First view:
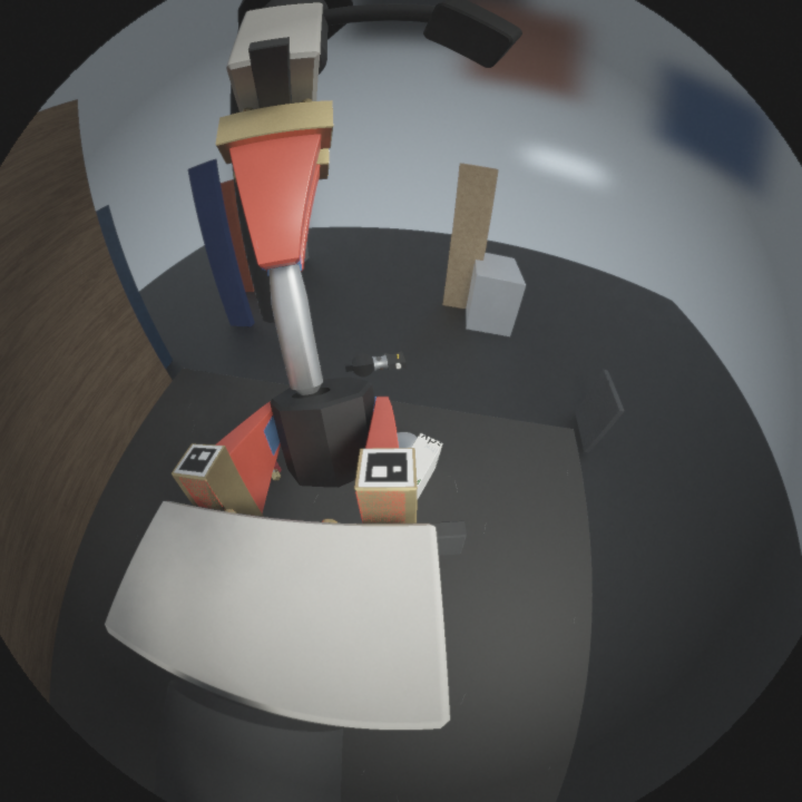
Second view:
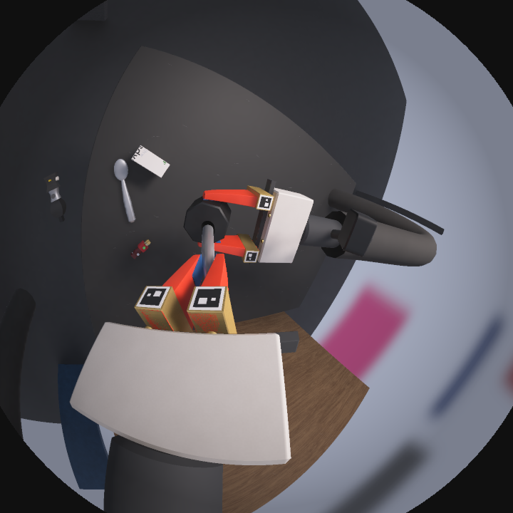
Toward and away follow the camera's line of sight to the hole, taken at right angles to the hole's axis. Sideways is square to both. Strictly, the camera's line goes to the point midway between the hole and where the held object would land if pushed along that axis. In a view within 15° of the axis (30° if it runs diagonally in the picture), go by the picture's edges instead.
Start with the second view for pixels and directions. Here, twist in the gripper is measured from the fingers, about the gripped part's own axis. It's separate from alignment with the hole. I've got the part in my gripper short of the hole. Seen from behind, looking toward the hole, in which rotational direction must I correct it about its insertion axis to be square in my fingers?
Counter-clockwise
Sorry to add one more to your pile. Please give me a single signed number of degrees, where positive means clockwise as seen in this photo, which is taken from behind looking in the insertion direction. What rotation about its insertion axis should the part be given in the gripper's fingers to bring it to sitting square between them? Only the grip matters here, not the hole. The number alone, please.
-8
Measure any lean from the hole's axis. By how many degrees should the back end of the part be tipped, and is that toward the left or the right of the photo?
9°, toward the left.
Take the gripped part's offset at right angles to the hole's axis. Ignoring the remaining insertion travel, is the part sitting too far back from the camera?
Yes.
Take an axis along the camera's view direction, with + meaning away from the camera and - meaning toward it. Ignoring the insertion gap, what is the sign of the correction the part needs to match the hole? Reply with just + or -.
-
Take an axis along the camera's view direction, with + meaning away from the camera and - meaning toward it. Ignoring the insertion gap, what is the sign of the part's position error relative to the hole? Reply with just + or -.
+
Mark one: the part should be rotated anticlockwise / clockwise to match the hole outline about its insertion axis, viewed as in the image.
anticlockwise
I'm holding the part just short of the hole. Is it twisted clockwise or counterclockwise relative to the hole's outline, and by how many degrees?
Clockwise, 8 degrees.
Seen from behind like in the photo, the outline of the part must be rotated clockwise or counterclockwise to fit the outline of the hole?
counterclockwise
